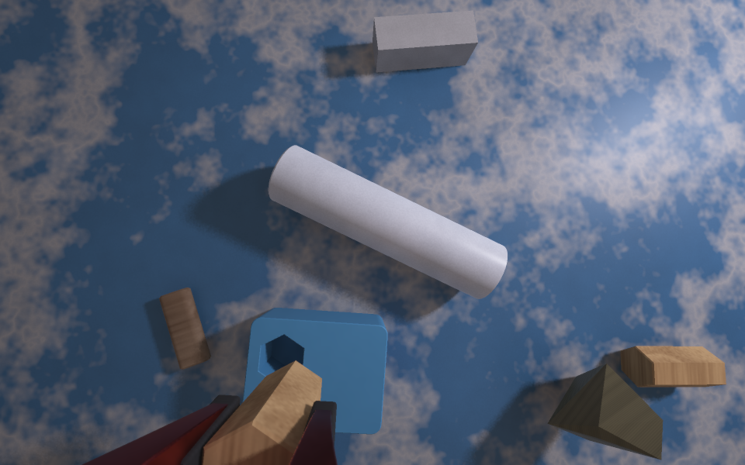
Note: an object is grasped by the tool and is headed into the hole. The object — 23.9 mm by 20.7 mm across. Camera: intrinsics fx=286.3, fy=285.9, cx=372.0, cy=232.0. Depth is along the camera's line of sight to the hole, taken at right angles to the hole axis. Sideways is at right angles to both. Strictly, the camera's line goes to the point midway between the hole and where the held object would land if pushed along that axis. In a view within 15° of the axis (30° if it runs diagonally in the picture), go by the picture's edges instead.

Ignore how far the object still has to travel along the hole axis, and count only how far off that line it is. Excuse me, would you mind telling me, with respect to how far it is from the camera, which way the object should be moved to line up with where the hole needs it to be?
Farther from the camera
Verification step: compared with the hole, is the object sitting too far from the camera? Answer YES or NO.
NO
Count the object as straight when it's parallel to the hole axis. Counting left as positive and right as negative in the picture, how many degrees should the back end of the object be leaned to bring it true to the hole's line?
-2.0°
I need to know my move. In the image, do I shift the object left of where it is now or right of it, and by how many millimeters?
Left of it, 11.8 mm
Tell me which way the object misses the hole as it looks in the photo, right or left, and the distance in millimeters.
Right, 11.8 millimeters
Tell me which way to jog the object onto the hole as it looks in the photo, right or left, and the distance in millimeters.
Left, 11.8 millimeters
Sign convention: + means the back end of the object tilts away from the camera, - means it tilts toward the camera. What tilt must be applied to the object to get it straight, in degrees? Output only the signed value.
+2.1
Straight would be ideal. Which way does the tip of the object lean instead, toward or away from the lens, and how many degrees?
Away from the lens, 2.1°
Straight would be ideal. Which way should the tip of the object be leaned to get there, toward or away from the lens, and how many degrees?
Toward the lens, 2.1°
